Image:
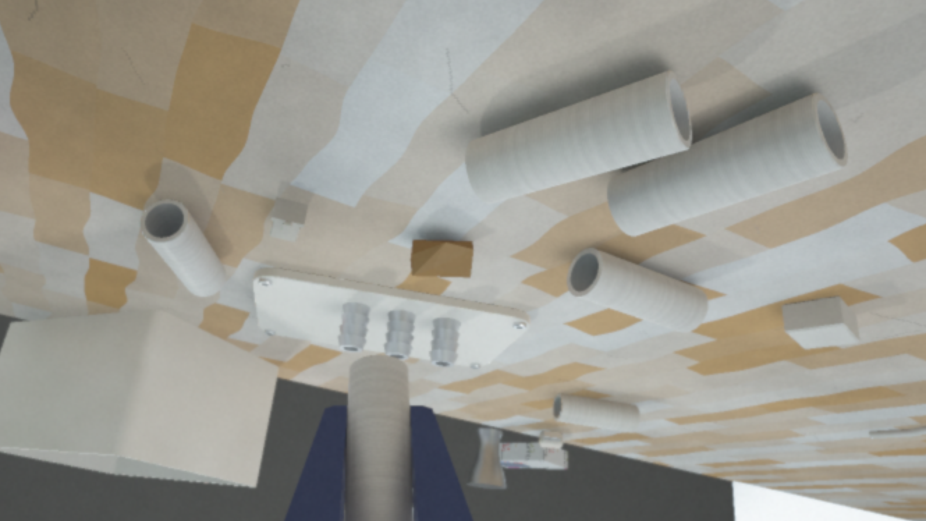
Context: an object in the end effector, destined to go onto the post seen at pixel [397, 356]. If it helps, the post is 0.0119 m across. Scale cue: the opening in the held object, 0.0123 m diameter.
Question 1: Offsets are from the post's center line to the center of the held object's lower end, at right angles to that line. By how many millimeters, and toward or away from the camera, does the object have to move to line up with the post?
84 mm away from the camera.
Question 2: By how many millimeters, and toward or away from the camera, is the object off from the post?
84 mm toward the camera.
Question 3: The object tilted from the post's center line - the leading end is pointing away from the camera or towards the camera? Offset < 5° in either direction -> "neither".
Away
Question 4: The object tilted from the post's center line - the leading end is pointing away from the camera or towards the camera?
Away
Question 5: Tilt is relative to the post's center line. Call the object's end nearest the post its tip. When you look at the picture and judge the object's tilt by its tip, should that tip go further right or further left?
The tip should go further right.
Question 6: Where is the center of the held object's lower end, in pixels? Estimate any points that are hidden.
[378, 370]
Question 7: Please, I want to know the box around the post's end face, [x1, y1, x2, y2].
[385, 352, 408, 360]
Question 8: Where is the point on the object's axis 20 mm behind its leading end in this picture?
[378, 441]
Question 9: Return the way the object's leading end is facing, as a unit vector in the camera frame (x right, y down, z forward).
[0.00, -0.80, 0.61]
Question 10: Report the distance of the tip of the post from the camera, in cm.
25.6 cm
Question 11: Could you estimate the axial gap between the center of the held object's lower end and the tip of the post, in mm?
29
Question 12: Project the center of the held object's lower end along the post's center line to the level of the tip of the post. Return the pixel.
[392, 269]
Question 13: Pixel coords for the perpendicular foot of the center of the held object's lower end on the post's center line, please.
[388, 428]
